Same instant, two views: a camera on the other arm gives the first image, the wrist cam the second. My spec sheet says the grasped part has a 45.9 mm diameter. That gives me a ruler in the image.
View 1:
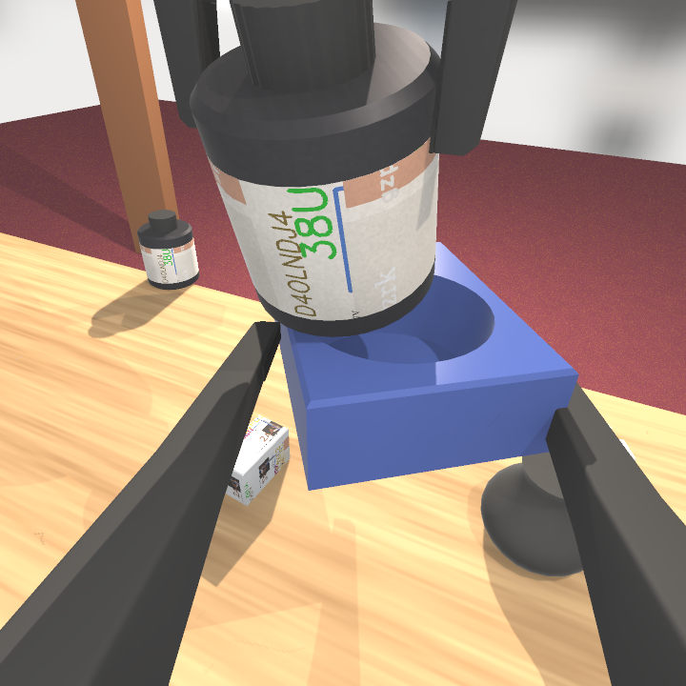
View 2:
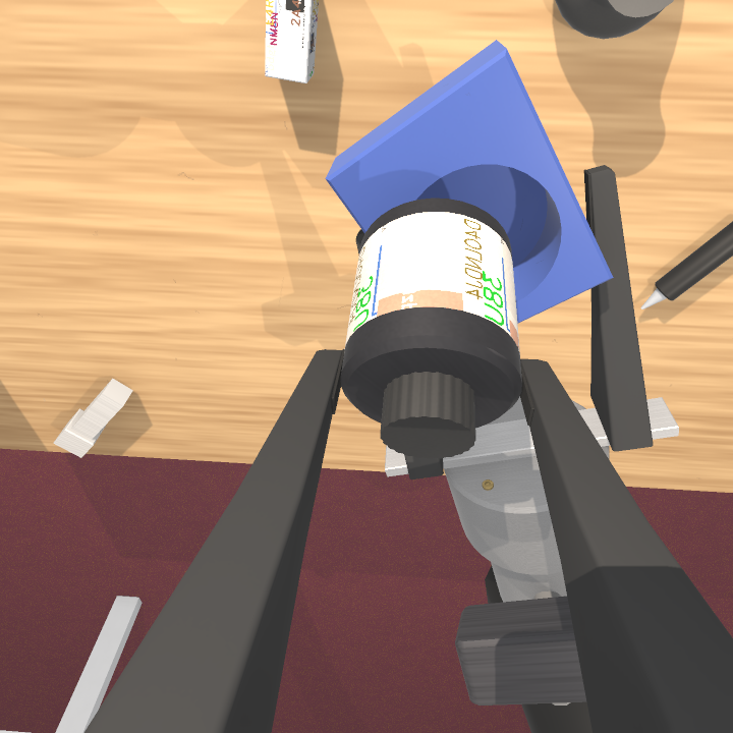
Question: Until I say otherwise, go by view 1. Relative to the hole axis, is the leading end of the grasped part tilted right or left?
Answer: Right
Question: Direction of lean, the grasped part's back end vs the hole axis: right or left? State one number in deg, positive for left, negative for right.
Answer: 7
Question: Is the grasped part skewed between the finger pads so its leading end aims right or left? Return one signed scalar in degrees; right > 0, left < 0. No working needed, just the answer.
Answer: 1
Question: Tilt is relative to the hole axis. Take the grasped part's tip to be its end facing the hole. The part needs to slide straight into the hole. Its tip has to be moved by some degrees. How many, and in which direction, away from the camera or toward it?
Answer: 18 degrees, toward the camera.
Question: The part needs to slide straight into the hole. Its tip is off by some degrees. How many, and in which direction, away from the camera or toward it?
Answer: 18 degrees, away from the camera.
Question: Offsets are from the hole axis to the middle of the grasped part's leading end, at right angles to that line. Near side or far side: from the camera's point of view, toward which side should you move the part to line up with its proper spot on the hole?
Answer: Near side
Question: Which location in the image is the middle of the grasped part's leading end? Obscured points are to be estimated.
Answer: (344, 274)
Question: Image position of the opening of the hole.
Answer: (395, 308)
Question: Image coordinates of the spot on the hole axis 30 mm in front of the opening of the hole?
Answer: (406, 191)
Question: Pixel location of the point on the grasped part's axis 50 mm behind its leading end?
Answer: (312, 67)
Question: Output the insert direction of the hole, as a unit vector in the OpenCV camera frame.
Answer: [-0.02, 0.84, 0.54]
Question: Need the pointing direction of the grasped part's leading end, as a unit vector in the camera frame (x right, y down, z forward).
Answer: [0.12, 0.64, 0.76]
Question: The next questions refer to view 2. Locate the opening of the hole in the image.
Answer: (479, 245)
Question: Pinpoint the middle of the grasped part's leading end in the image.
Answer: (434, 255)
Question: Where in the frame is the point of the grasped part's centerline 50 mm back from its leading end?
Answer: (428, 394)
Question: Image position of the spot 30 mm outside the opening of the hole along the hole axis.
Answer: (488, 291)
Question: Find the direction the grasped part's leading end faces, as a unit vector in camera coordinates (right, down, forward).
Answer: [0.10, -0.83, 0.55]
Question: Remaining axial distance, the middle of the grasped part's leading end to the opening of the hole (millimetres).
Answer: 7.0 mm
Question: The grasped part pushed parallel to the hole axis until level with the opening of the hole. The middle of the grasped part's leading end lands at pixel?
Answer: (433, 246)
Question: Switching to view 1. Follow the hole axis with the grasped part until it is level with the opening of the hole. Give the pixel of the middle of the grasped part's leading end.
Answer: (344, 298)
